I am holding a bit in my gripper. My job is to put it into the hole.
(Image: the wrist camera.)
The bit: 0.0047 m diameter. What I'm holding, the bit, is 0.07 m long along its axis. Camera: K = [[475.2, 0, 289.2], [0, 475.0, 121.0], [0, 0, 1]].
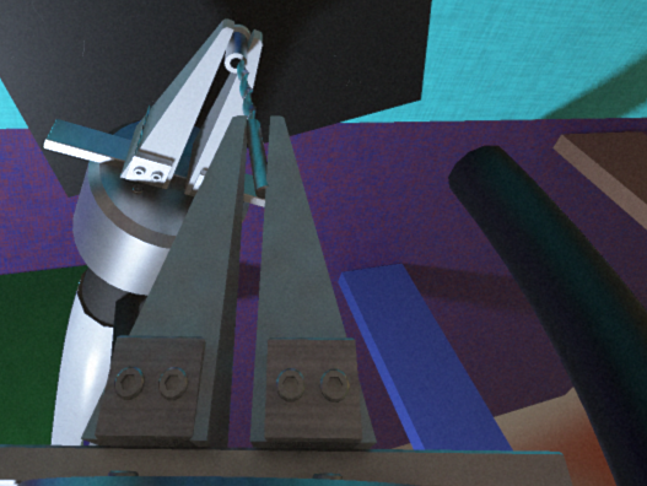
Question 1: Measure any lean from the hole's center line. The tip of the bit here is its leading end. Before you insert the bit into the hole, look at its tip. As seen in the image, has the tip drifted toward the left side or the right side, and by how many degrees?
The left side, 5 degrees
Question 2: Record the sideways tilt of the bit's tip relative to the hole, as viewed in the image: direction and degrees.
Left, 5°
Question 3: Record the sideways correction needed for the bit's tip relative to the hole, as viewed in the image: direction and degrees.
Right, 5°
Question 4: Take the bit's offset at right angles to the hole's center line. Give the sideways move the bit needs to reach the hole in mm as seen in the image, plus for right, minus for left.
-2.1 mm
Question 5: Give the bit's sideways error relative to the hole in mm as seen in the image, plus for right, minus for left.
+2.1 mm
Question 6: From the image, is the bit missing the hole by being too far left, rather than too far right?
No
